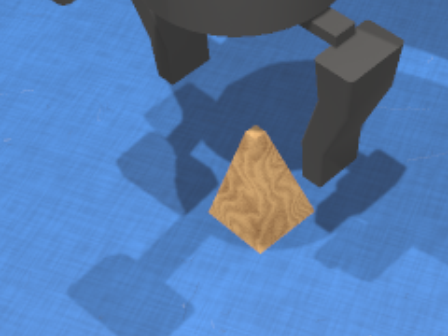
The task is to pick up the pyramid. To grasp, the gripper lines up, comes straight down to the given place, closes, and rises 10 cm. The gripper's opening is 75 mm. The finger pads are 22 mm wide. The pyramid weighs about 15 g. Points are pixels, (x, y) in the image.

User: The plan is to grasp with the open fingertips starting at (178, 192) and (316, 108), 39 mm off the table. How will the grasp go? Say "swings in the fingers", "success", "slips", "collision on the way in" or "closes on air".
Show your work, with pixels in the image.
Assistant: Way in: clear.
The fingers overlap it by 13 mm from their tips.
Width at the pads: 13 mm
Once gripped, the pads press on it about 15° from head-on.
Weight: about 15 g
Center of mass: (259, 189), 0 mm horizontally from the middle of where it's gripped
The pads can hold that.
Answer: success
